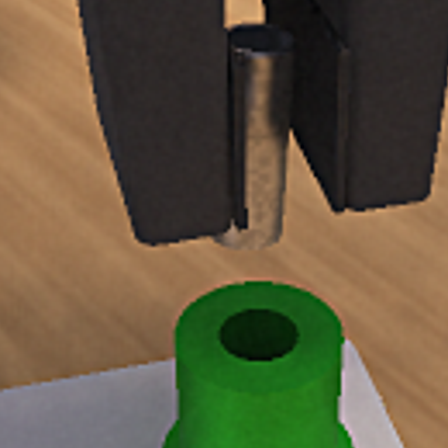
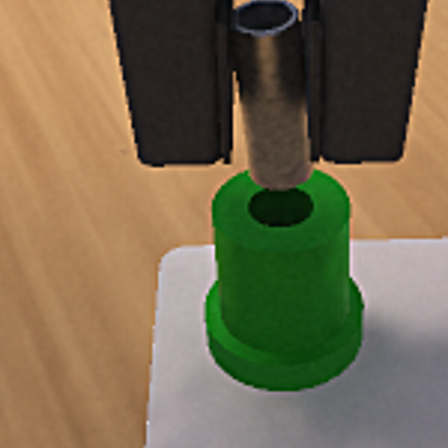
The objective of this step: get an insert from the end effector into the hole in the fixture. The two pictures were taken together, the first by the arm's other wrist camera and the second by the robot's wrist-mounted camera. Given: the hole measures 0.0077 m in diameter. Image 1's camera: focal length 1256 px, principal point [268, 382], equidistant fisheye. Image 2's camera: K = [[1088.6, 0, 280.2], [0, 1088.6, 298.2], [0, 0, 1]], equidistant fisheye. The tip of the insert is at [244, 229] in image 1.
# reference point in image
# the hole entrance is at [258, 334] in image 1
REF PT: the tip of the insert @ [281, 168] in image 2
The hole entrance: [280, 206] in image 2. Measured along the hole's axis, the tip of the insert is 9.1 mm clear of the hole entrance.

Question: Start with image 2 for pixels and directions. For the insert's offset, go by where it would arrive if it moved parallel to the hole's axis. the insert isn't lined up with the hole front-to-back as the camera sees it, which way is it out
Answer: forward, toward the camera
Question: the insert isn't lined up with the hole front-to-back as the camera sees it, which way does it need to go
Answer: back, away from the camera
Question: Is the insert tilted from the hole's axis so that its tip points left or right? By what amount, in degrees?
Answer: Right, 4°
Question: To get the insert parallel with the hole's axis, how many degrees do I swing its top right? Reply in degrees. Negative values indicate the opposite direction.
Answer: 4
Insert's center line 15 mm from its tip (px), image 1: [253, 85]
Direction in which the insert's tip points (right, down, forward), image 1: [-0.06, 0.77, 0.64]
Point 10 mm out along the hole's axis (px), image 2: [278, 136]
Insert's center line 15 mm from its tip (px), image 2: [268, 53]
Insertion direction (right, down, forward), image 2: [0.02, 0.71, 0.70]
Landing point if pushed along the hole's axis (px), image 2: [283, 231]
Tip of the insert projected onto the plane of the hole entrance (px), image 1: [244, 305]
